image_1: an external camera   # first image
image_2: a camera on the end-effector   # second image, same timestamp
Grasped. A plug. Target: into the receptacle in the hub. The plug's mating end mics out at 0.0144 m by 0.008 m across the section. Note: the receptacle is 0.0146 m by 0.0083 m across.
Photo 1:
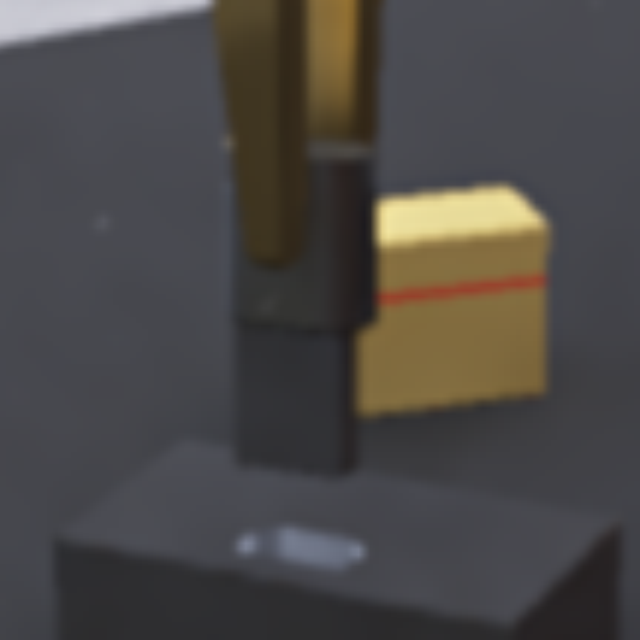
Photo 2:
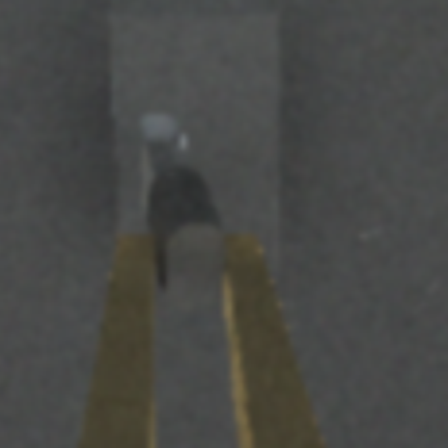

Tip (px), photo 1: (301, 464)
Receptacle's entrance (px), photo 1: (302, 546)
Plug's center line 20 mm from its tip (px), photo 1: (301, 304)
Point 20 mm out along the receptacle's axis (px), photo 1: (300, 396)
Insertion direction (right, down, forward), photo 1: [-0.01, 0.88, 0.48]
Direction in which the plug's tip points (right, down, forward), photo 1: [-0.02, 0.94, 0.35]
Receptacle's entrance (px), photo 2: (162, 147)
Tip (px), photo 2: (163, 171)
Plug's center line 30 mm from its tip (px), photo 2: (187, 243)
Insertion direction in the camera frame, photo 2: [0.00, -0.31, 0.95]
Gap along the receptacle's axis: 11.0 mm
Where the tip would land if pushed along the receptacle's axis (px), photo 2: (162, 147)
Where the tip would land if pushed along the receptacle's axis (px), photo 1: (303, 546)
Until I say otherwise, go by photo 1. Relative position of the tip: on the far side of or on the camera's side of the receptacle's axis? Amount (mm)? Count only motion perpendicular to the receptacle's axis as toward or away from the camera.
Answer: 0.0 mm
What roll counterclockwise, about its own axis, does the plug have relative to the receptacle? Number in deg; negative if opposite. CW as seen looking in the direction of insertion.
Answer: -2
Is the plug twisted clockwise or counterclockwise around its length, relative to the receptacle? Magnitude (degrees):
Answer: Clockwise, 2°
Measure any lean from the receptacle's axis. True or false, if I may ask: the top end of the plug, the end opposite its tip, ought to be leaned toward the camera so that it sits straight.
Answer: True
